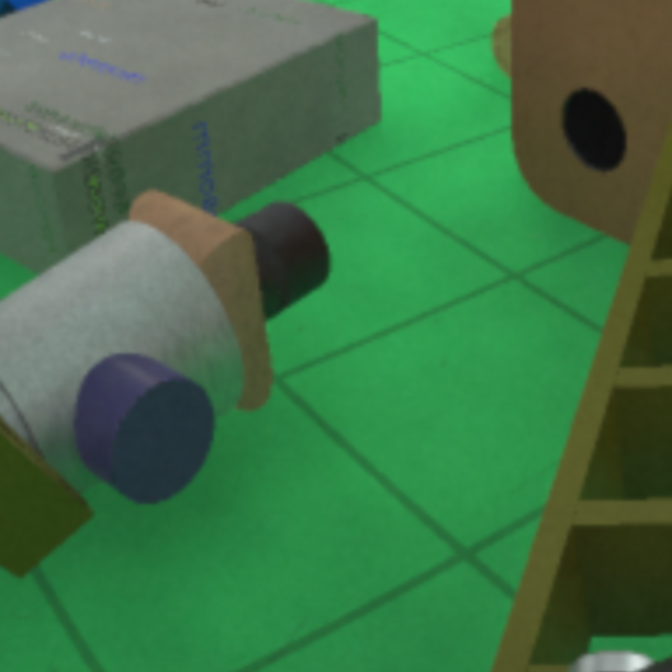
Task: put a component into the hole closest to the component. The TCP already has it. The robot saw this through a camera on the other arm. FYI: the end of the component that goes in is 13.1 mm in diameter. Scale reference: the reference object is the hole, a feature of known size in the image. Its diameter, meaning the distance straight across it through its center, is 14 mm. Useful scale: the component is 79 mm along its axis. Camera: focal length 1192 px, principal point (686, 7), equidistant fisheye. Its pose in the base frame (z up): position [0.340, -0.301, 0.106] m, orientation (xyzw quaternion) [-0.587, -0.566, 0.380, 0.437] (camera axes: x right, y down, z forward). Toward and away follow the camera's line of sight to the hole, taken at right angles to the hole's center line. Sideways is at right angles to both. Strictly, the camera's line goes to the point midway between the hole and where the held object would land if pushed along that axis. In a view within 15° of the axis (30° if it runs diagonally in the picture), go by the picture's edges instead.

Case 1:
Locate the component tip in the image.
(297, 243)
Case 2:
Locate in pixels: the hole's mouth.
(593, 130)
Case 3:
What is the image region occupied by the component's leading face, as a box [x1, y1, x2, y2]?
[266, 201, 331, 285]
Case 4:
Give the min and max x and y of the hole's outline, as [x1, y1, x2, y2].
[563, 90, 624, 169]
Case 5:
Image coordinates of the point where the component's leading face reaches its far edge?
(275, 254)
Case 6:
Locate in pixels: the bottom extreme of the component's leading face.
(320, 284)
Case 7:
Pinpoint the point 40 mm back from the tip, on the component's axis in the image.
(65, 382)
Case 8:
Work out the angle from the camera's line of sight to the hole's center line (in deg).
47.7°
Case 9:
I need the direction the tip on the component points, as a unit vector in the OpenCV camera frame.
[0.47, -0.28, 0.84]
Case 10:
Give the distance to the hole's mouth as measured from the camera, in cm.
20.0 cm
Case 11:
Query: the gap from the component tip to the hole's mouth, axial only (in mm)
59.6 mm
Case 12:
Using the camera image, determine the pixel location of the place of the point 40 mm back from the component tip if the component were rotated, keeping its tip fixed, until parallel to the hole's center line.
(35, 354)
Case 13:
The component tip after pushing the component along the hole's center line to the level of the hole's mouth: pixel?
(592, 115)
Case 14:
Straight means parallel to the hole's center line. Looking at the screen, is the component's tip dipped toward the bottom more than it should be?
No
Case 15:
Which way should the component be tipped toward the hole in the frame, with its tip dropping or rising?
dropping
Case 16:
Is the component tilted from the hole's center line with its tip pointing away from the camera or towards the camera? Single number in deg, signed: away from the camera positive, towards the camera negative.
8.3
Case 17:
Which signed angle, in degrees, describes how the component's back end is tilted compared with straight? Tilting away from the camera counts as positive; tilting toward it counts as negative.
-8.3°
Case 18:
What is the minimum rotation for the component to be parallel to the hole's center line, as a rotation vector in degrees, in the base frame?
[0, 0, -10]
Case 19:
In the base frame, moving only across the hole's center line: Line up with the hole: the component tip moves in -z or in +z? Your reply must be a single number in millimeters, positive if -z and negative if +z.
2.7
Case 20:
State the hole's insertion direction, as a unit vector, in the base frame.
[-0.74, 0.67, 0.00]
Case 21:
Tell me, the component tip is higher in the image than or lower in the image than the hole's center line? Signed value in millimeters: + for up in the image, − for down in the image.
2.3
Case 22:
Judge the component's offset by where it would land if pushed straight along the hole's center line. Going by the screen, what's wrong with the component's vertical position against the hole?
It's high
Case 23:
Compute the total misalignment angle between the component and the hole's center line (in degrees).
10.4°
